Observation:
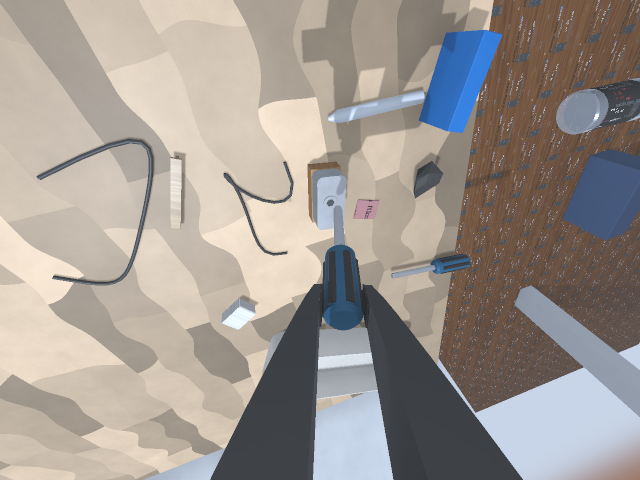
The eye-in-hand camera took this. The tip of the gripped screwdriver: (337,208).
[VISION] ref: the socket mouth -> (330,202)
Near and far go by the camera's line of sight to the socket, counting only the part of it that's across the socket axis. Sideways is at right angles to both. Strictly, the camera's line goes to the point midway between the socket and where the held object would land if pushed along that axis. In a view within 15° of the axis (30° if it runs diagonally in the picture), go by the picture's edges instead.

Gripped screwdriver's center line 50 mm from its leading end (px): (339,236)
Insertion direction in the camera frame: [-0.27, -0.56, 0.79]
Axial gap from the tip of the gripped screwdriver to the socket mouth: 21.8 mm
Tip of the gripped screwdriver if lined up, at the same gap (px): (336,212)
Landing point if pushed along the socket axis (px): (331,199)
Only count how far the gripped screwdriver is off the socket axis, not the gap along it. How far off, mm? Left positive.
-2.9 mm
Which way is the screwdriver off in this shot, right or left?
It's off to the right.
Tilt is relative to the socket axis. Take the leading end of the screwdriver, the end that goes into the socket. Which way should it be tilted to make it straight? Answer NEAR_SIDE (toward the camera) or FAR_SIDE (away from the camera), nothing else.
NEAR_SIDE
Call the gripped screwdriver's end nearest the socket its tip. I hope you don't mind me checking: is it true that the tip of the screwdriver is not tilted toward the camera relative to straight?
Yes
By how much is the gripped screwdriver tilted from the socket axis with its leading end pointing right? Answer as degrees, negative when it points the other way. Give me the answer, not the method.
14
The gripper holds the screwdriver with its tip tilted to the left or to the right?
The tip is tilted to the right.
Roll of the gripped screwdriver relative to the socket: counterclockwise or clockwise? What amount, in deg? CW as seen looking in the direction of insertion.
Hard to tell from this view: somewhere between 29° clockwise and 5° counterclockwise. A closer look or another angle would help.
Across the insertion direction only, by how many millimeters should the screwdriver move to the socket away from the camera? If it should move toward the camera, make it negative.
+3.0 mm
